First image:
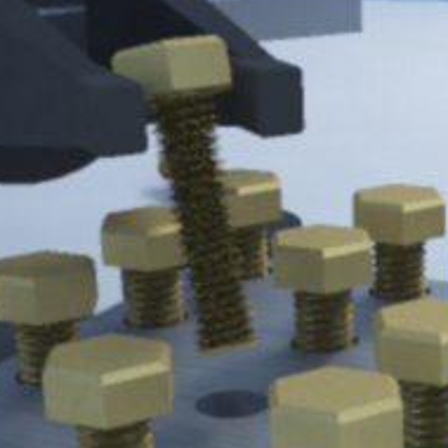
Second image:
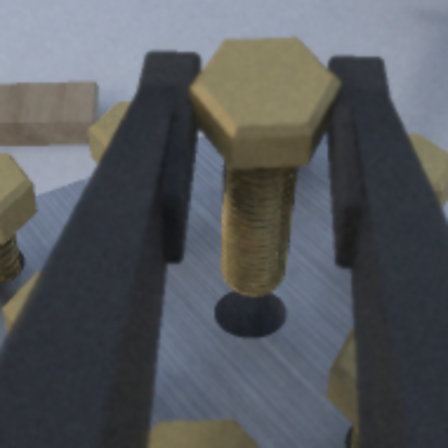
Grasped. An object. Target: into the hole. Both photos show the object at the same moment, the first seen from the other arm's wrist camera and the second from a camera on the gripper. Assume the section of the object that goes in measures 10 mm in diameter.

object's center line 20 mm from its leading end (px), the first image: (201,212)
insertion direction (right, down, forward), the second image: [-0.02, 0.89, 0.45]
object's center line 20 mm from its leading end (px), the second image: (258,194)
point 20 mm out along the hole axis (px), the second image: (252,214)
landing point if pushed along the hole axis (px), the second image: (252,310)
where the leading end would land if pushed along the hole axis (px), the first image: (232,405)
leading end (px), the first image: (228,349)
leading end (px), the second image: (253,270)
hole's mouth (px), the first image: (232,403)
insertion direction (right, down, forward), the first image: [0.01, 0.91, 0.41]
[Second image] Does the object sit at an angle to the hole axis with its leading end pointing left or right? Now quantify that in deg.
1 deg left
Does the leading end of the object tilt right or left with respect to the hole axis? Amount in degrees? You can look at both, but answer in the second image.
1 deg left
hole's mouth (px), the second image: (250,312)
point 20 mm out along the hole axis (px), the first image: (224,273)
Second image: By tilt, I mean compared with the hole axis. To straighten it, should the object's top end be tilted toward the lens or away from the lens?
Away from the lens, 17 degrees.
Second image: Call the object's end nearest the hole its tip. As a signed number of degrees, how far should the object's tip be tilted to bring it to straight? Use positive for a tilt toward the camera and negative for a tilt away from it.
+17°
